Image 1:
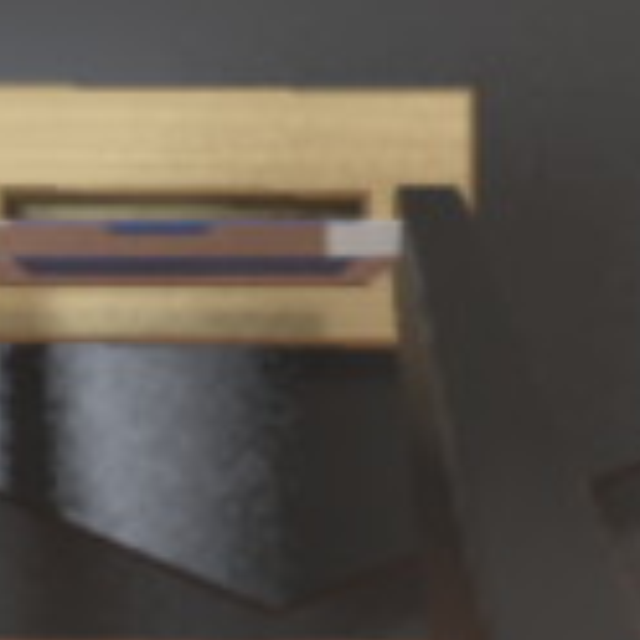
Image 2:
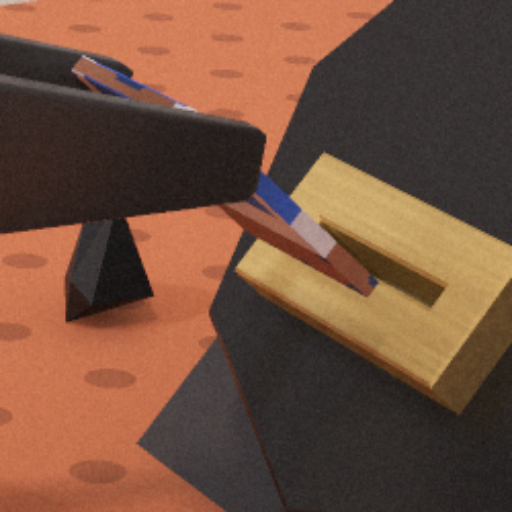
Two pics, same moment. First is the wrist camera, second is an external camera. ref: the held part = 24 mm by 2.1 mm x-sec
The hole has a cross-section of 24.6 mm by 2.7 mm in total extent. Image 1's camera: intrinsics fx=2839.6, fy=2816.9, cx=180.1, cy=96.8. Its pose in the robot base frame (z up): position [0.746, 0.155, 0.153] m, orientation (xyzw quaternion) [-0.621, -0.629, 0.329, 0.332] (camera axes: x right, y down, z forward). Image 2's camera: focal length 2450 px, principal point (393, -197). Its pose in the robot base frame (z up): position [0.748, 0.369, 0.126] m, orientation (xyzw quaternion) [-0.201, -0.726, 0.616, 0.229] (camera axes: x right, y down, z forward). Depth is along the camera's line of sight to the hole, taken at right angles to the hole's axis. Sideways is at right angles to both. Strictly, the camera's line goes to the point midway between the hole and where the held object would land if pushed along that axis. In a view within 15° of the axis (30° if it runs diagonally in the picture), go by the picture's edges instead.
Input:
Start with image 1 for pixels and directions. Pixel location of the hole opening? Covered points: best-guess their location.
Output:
(182, 213)
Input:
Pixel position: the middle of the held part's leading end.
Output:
(180, 270)
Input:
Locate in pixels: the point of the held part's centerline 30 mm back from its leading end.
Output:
(180, 241)
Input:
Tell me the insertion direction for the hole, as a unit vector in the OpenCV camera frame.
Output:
[0.00, 0.11, 0.99]
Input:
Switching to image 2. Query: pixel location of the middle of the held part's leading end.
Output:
(311, 257)
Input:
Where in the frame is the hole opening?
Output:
(371, 260)
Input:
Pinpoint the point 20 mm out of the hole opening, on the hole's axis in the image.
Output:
(266, 160)
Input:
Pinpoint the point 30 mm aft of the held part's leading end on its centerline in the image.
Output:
(143, 100)
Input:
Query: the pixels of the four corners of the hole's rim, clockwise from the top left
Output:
(318, 218), (443, 286), (429, 306), (304, 237)
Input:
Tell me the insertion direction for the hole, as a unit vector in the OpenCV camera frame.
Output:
[0.56, 0.64, 0.53]
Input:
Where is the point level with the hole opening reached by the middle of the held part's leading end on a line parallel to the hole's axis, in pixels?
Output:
(348, 291)
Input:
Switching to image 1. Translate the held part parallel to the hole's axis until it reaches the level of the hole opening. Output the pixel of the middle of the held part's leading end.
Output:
(180, 276)
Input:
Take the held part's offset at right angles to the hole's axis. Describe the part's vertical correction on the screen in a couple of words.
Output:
Move it up
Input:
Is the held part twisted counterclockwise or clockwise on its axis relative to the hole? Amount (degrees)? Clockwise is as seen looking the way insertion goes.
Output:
Counterclockwise, 0.7°
